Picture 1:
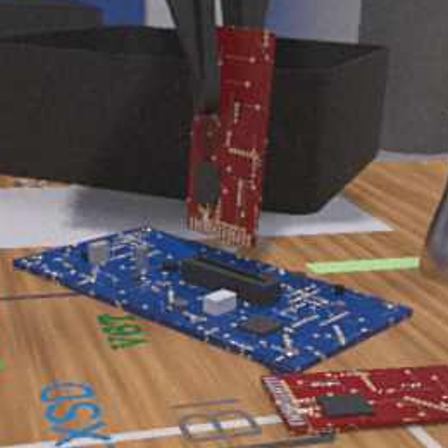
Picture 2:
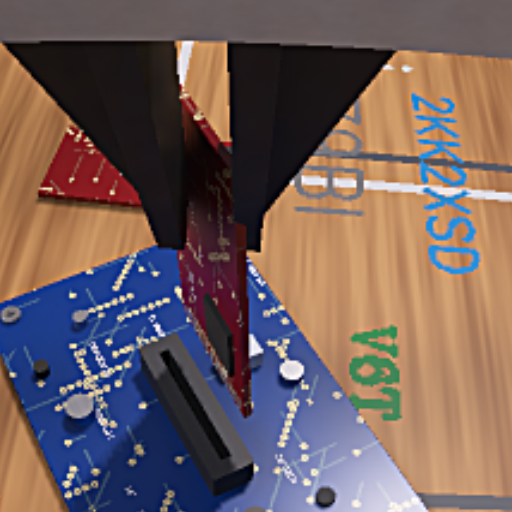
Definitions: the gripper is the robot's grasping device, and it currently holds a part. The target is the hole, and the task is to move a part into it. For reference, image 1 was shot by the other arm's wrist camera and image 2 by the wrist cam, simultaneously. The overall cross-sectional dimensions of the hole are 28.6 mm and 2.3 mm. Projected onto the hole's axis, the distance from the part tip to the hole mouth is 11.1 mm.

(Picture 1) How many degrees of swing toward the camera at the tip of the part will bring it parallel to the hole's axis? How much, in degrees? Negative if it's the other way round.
-2
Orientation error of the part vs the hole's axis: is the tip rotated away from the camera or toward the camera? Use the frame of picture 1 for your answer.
toward
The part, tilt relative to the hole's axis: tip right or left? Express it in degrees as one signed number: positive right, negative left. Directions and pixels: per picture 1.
-2
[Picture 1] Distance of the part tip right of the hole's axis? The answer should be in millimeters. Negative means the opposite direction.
-3.5
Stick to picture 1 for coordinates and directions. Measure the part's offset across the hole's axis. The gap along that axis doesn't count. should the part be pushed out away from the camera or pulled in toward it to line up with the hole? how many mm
pushed out away from the camera, 3.6 mm
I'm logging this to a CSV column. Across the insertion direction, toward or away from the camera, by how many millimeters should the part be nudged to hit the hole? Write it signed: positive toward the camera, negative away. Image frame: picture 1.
-3.6
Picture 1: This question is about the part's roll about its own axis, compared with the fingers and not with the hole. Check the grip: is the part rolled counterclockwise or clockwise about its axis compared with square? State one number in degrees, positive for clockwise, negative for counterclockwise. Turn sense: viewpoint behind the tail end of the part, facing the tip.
-27
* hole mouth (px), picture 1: (230, 269)
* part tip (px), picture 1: (220, 238)
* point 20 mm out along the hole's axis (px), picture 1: (233, 207)
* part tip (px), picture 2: (216, 361)
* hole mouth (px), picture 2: (193, 402)
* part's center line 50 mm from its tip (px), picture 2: (200, 164)
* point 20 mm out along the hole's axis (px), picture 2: (190, 340)
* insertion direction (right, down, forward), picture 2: [-0.06, 0.62, 0.78]
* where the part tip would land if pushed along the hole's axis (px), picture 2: (216, 394)
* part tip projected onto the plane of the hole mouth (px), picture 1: (219, 273)
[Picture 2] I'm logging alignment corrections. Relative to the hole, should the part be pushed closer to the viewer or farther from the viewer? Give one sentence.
It should be pushed closer to the viewer.
